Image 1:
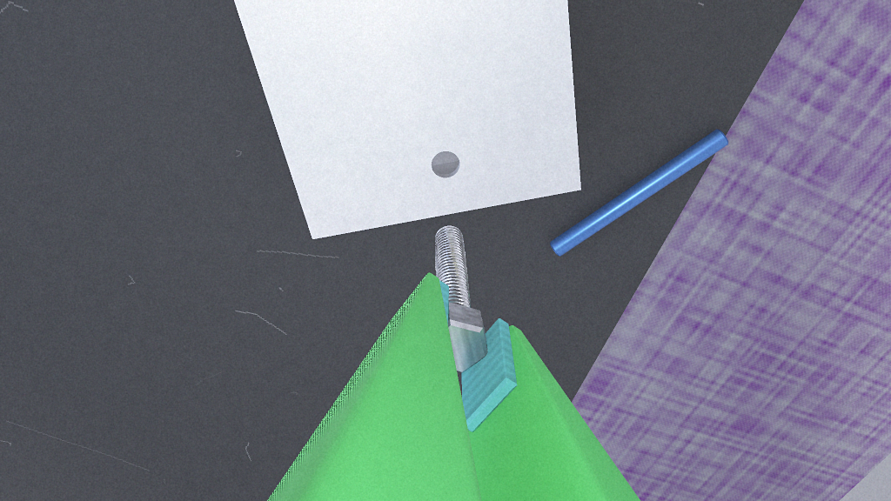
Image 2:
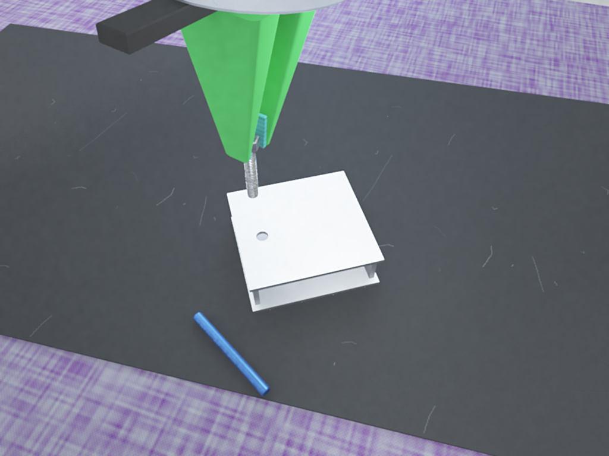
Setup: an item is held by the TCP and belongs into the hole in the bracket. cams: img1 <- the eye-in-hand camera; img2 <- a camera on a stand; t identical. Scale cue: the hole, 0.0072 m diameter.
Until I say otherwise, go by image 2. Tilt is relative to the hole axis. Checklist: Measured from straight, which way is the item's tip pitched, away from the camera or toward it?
The tip is pitched 2° toward the camera.

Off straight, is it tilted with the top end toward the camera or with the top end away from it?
Top away

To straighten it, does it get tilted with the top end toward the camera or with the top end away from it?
Top toward

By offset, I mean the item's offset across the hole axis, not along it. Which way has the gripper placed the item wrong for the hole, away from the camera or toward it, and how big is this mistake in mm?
Away from the camera, 1 mm.

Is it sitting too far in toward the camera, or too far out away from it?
Too far out away from it

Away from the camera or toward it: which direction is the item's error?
Away from the camera.

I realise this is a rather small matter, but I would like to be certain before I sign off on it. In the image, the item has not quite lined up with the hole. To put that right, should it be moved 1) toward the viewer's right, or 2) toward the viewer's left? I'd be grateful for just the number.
1

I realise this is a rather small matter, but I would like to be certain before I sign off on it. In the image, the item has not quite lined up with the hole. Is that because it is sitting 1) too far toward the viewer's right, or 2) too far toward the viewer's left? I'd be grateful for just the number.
2

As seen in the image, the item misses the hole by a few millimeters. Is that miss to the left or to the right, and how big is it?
To the left, 2 mm
